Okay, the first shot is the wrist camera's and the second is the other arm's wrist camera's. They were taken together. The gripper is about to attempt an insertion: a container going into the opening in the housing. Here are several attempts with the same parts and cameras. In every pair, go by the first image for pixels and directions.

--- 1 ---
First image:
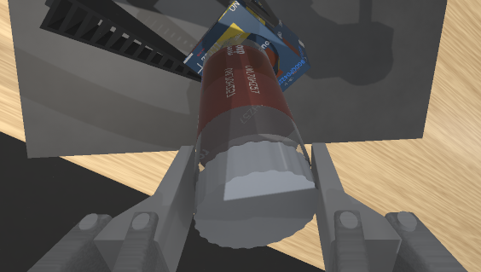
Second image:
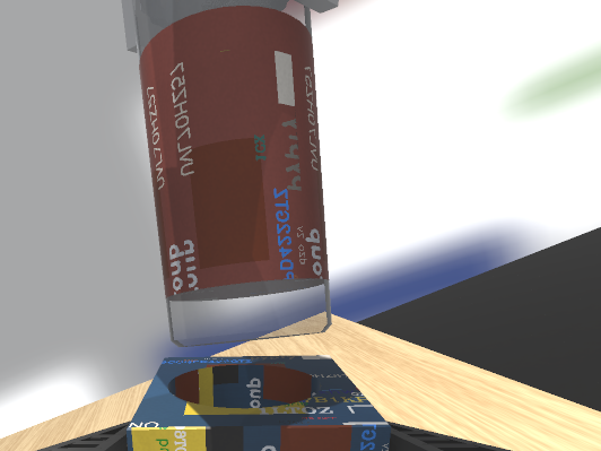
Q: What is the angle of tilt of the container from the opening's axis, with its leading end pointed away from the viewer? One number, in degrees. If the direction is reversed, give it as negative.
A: -1
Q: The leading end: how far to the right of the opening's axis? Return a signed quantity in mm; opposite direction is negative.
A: -8

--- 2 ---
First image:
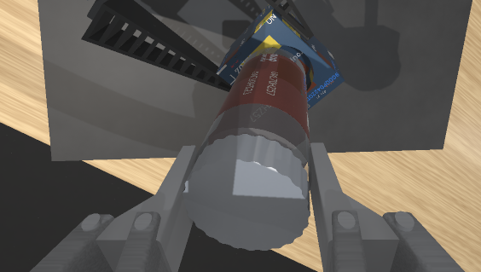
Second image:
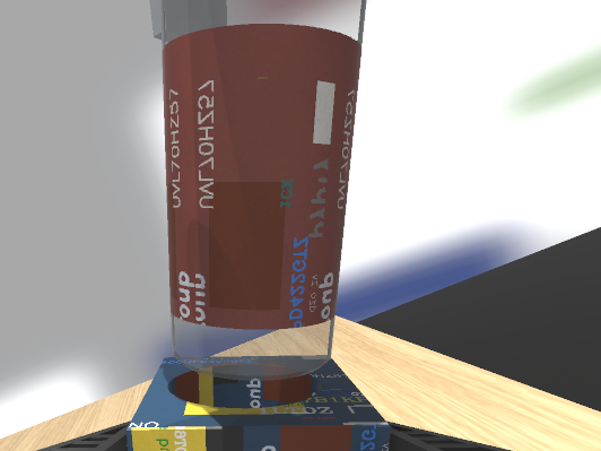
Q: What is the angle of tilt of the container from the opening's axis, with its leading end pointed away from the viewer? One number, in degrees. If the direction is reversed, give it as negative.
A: 2
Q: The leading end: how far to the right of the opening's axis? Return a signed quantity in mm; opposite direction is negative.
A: -6

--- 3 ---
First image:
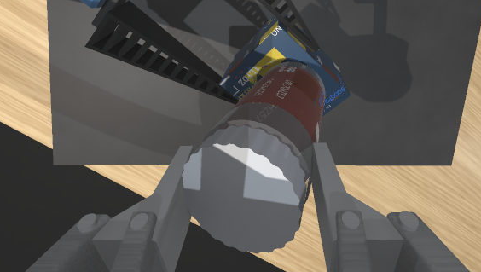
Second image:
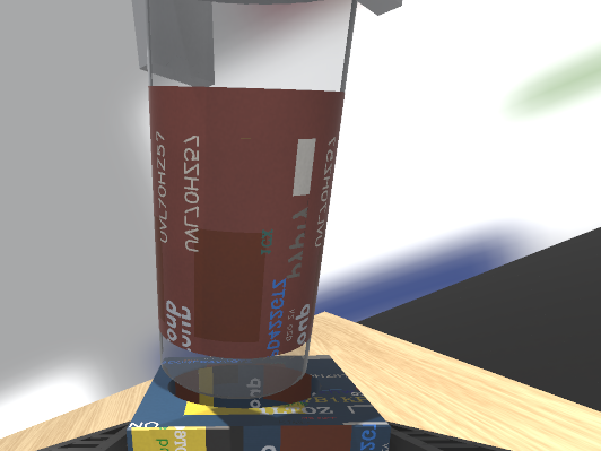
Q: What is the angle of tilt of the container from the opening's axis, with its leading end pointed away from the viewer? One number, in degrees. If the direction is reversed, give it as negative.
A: 8
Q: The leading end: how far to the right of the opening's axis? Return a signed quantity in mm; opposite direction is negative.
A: 5
